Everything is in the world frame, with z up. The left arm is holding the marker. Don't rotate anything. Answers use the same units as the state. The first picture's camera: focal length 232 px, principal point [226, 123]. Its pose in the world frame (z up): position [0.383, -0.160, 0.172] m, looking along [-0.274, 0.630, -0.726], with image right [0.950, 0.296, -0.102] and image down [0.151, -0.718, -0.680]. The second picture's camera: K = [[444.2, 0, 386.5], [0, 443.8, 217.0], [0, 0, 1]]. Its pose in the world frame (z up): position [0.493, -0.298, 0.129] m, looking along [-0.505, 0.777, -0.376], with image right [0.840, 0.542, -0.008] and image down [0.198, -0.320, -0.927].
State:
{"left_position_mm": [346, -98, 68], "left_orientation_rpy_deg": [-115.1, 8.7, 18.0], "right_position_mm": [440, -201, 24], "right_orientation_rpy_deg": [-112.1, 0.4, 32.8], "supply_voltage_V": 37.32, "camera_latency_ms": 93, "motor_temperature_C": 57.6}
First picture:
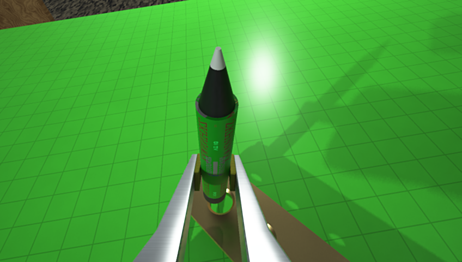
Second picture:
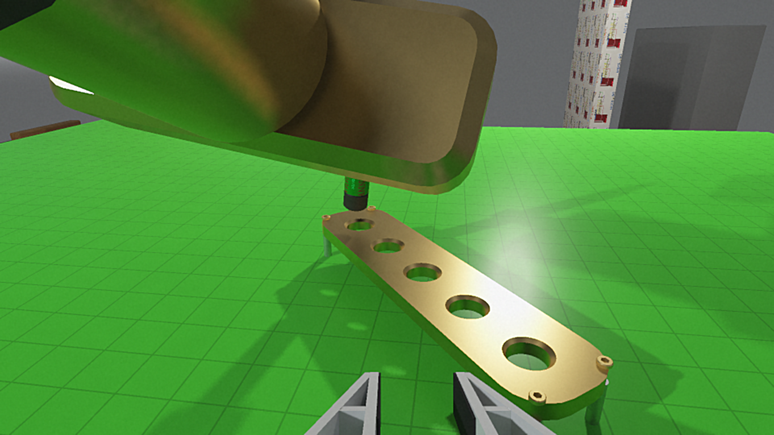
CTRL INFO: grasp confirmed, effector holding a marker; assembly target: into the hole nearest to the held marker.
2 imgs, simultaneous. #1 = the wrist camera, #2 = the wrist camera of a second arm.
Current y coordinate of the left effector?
-98
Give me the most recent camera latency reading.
93 ms
